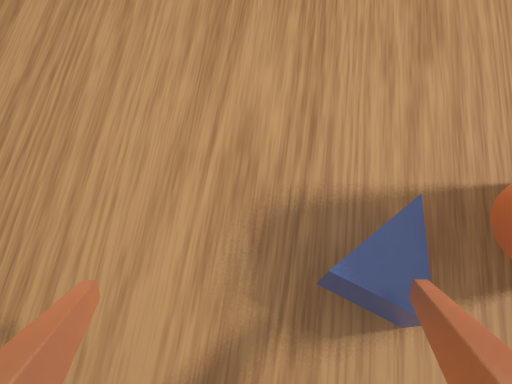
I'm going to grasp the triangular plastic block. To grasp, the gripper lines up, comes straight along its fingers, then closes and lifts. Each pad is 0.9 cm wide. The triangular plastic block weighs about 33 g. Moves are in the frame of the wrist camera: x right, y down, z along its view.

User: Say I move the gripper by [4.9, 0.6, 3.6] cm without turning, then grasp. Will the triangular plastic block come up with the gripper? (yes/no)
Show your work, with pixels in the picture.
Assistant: Open fingertips: [242, 282] and [489, 282]
Their height above the table: 1.5 cm
Way in: clear.
The fingers overlap it by 2.7 cm from their tips.
Width at the pads: 3.9 cm
Once gripped, the pads press on it head-on.
Weight: about 33 g
Center of mass: [381, 268]
The pads can hold that.
Answer: yes

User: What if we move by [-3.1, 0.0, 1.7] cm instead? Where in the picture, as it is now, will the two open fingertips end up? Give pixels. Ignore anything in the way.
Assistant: [35, 277] and [313, 277]

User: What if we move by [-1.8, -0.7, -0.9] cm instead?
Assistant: [31, 274] and [364, 273]

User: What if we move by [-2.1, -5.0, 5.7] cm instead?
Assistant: [103, 158] and [323, 158]

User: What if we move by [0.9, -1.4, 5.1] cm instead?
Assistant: [160, 233] and [388, 232]

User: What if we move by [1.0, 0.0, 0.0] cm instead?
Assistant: [127, 288] and [438, 287]

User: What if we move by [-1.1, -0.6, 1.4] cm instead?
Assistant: [83, 264] and [366, 264]

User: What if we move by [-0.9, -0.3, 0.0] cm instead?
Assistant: [74, 279] and [386, 278]
